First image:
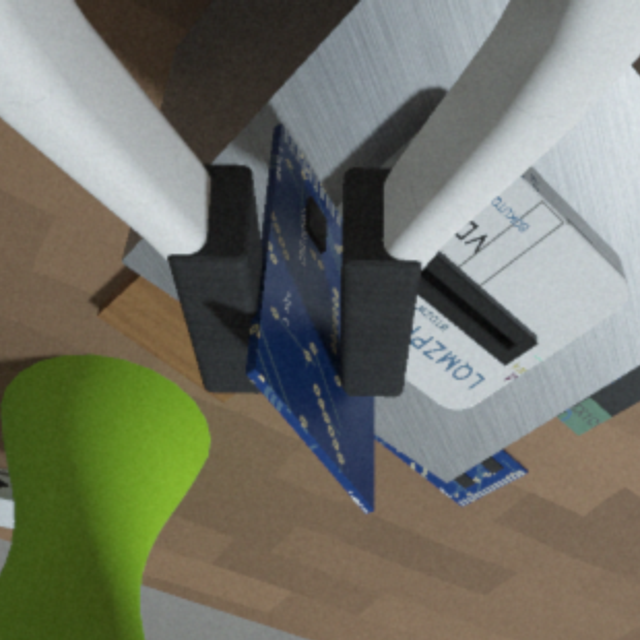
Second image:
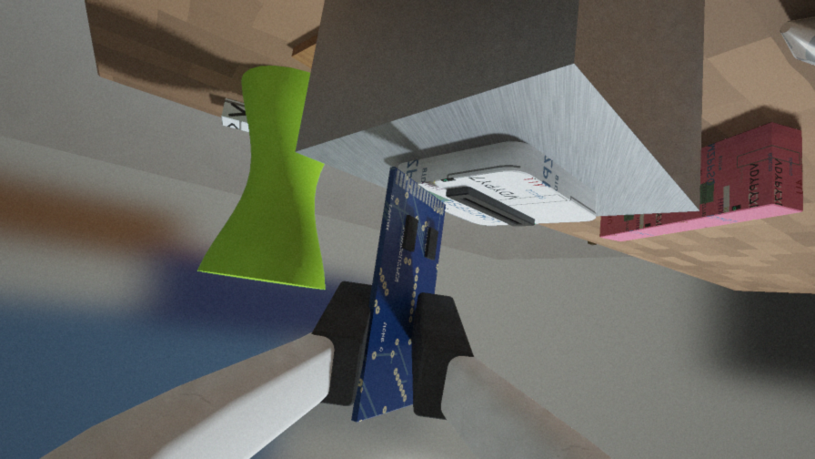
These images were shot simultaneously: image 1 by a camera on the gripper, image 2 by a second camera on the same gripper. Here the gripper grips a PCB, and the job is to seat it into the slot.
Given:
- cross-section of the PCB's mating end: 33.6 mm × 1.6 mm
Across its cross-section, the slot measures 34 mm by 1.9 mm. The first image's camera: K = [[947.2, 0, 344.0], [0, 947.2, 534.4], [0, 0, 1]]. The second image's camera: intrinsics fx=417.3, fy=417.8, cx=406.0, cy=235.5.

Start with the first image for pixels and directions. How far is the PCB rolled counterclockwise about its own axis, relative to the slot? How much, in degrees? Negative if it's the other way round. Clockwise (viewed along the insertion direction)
-18

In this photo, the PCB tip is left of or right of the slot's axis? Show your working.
Tip at (327, 201), slot at (458, 303)
Gap along the axis ≈ 2.1 mm
Pushed straight in, it lands at (327, 194)
Its miss has a component of 127.7 px left
Scale that way ≈ 5.21 px/mm
Offset = 127.7 / 5.21 = 24.5 mm
So: left

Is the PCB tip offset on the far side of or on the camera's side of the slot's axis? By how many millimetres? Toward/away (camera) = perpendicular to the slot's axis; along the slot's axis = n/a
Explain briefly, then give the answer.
The first image: tip at (327, 201), slot at (458, 303)
The second image: tip at (421, 187), slot at (493, 212)
Let g be the gap along the axis, d the offset away from the first image's camera, and s the offset to the right in the first image
s ≈ -24.5 mm
In the first image it looks -20.5 mm out along the axis: 0.64 g + 0.77 d + 0.07 s = -20.5
In the second image it looks -5.1 mm out along the axis: 0.97 g + 0.24 d + 0.03 s = -5.1
Solving: g = 1.9 mm, d = -26.0 mm
So: camera's side, 26.0 mm

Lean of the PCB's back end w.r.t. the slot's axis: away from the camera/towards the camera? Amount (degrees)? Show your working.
Tip at (327, 201)
50 mm back along its center line: (317, 398)
If it were straight, that would be at (317, 398)
The difference has a component of 0.0 px away from the camera
At about 4.84 px/mm, that's 0.0 / 4.84 = 0.0 mm
Its back end leans asin(0.0 / 50) = 0° that way
So: 0 deg

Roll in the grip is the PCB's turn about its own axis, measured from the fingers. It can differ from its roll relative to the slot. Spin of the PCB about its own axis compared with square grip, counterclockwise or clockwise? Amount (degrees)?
counterclockwise, 30 deg
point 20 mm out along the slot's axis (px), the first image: (464, 371)
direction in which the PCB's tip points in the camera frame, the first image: [0.02, -0.80, 0.60]
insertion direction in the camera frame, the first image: [0.02, -0.80, 0.60]
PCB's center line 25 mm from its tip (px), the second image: (409, 275)
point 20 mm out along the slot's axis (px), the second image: (486, 270)
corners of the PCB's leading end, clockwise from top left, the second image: (390, 166), (395, 166), (446, 204), (441, 204)
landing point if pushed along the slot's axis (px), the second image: (422, 180)

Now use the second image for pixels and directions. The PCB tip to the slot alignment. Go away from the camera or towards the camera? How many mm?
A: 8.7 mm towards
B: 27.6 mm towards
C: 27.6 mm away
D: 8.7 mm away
C

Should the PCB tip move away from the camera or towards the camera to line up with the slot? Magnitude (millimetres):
away, 27.6 mm
